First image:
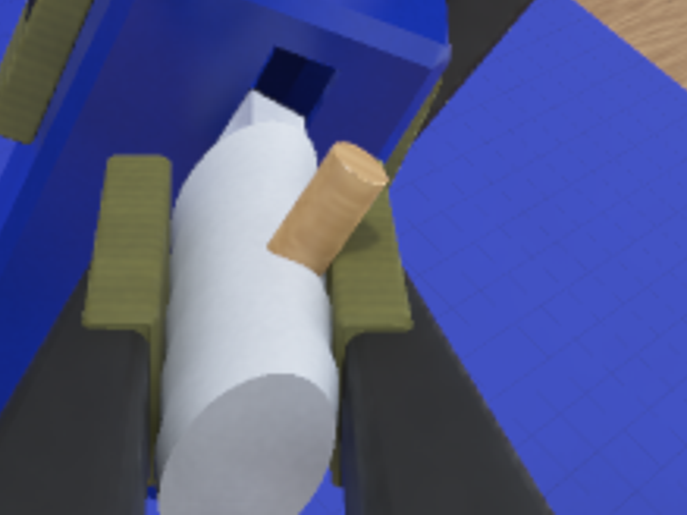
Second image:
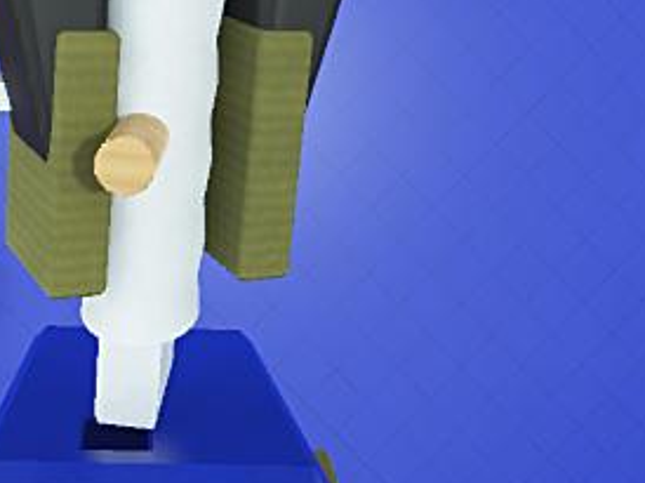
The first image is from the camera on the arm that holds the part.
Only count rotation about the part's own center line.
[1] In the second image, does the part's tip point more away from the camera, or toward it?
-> away
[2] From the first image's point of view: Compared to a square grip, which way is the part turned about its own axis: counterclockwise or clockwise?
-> clockwise
